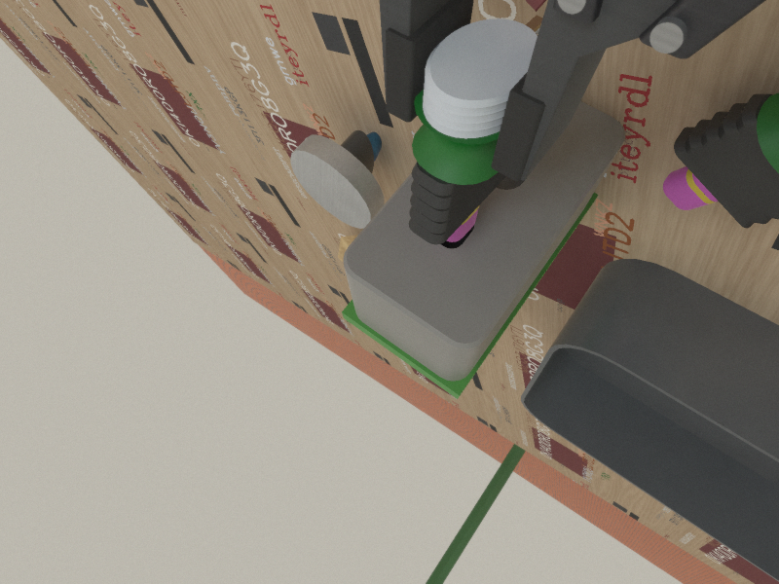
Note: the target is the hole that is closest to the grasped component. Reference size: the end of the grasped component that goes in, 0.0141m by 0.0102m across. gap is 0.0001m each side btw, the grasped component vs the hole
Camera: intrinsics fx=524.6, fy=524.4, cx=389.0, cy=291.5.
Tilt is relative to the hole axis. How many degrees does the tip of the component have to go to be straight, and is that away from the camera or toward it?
6°, away from the camera
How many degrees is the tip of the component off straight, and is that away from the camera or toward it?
6°, toward the camera
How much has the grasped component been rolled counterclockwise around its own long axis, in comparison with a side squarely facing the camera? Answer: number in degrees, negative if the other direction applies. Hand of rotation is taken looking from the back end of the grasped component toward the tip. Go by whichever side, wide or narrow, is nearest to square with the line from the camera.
-28
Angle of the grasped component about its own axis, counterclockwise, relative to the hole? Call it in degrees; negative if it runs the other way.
-3
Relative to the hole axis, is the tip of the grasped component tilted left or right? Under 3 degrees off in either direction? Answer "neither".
neither
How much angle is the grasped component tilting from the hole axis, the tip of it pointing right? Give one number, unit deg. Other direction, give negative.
-1
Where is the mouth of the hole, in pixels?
[454, 229]
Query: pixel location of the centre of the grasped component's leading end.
[454, 225]
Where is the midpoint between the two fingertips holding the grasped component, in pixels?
[476, 115]
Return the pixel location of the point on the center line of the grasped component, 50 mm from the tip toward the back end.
[477, 105]
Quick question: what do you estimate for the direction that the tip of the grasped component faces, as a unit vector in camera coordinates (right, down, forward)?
[0.00, 0.47, 0.89]
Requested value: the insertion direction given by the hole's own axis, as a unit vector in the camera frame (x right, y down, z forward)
[0.03, 0.38, 0.92]
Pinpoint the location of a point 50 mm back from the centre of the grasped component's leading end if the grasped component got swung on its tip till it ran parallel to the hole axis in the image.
[472, 120]
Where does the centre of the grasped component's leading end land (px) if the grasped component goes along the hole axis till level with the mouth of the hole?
[454, 228]
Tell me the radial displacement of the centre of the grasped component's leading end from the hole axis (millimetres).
0.1 mm
